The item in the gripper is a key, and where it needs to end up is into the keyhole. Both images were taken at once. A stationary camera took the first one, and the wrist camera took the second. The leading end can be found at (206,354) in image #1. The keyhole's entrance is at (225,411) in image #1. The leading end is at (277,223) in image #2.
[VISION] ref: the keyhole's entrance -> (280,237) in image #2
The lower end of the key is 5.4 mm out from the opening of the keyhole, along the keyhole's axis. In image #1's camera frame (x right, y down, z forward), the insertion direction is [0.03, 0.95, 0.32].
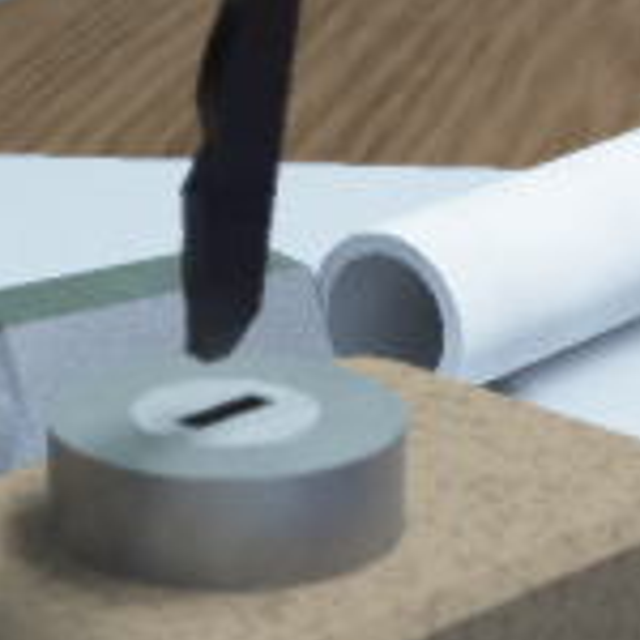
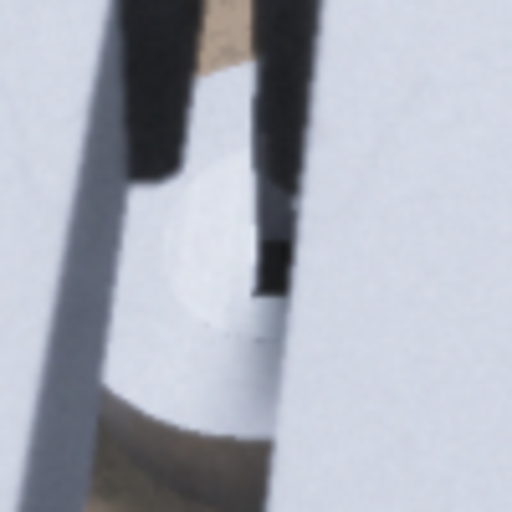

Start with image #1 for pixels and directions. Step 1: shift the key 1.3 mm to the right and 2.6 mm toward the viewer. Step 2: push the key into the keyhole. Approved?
Not yet. That move goes the wrong way. Swing the key's top 6° to the left and 7° away from the viewer, pivoting on its leading end. Shift the key 1.3 mm to the right and 2.6 mm away from the viewer. Then guide it straight in.
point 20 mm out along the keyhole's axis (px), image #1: (225,149)
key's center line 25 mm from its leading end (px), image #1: (246,30)
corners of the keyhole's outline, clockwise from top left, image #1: (171,421), (251,393), (278,402), (198,430)
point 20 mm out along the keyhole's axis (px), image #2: (222,22)
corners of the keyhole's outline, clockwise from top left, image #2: (263,179), (309,178), (298,297), (251,298)
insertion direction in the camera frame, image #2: [0.10, 0.68, 0.72]
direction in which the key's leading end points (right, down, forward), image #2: [-0.06, 0.68, 0.73]
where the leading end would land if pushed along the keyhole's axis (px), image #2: (291,277)
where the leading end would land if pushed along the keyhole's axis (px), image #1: (206,424)

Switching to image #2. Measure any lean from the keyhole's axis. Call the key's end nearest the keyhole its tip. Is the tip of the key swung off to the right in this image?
No.

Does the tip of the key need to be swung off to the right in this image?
Yes.
